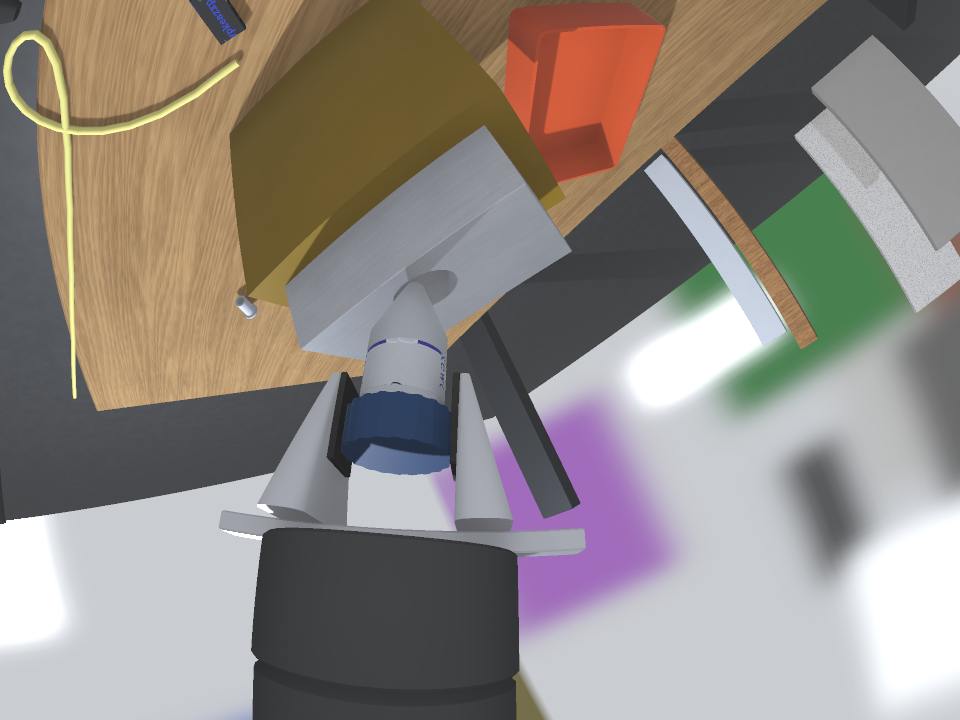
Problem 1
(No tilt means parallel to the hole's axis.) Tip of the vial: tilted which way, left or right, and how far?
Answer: 22° to the right
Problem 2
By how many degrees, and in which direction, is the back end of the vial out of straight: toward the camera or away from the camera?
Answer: 17°, toward the camera
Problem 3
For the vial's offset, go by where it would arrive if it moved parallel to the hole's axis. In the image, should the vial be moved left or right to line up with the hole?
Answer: Right
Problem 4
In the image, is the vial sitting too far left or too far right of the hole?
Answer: Left
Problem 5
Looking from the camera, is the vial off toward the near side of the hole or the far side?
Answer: Near side
